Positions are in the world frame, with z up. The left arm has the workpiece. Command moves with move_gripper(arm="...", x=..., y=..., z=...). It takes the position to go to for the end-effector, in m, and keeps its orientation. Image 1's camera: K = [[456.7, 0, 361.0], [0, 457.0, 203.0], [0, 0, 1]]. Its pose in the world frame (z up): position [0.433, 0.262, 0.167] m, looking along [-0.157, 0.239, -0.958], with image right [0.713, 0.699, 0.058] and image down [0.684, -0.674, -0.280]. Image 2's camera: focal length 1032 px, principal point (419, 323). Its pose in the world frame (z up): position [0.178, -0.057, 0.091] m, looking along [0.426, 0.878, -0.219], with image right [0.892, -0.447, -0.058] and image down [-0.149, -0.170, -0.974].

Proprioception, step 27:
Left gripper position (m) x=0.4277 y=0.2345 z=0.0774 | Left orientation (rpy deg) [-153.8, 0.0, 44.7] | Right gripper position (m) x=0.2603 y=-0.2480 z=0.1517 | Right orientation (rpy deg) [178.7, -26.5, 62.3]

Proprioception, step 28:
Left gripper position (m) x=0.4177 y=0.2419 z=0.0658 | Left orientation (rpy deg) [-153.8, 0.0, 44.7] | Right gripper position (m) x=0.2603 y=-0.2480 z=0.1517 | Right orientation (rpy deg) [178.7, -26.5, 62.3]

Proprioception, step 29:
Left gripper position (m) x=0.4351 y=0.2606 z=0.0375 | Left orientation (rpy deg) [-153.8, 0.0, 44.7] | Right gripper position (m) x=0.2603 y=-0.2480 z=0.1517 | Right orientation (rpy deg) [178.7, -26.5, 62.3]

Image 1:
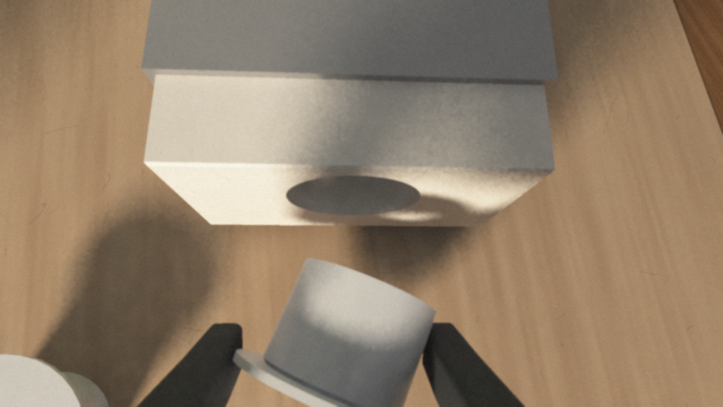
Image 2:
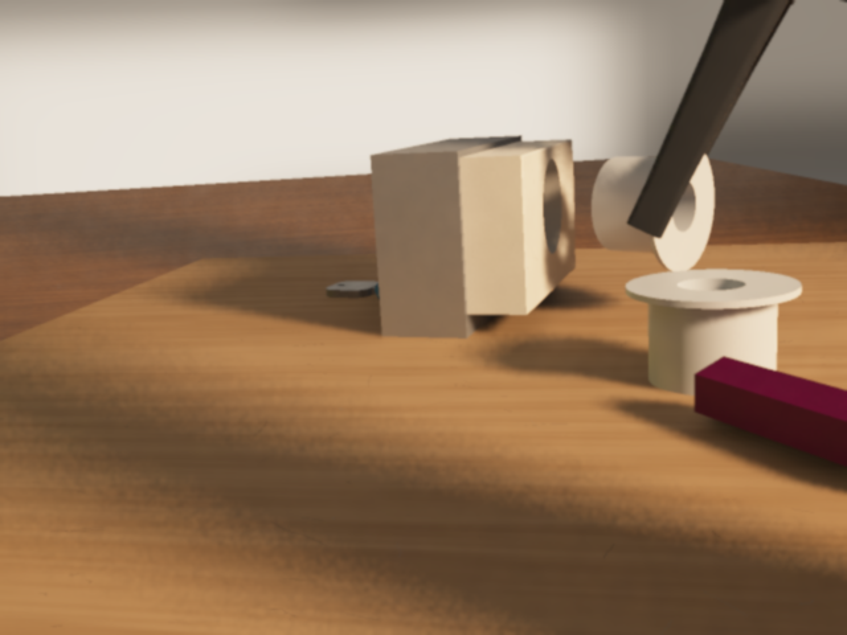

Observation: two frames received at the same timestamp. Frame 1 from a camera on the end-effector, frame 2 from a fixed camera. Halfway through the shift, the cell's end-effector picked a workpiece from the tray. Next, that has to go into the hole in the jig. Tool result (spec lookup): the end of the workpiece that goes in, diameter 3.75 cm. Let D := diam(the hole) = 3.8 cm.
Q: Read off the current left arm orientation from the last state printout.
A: [-153.8, 0.0, 44.7]

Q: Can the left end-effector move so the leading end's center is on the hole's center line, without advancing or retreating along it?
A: move_gripper(arm="left", x=0.4319, y=0.2575, z=0.0376)

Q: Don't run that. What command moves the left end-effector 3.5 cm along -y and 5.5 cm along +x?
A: move_gripper(arm="left", x=0.4901, y=0.2256, z=0.0375)
